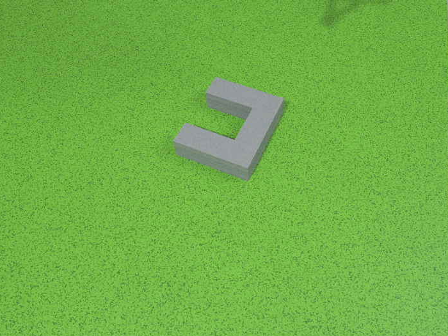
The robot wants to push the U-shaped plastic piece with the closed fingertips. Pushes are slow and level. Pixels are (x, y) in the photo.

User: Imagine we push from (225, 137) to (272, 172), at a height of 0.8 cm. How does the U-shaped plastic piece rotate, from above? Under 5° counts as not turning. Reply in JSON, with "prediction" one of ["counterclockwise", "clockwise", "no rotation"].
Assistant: {"prediction": "counterclockwise"}

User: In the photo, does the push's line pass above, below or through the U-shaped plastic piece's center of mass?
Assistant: Below it

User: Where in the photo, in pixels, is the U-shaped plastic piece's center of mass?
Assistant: (236, 127)
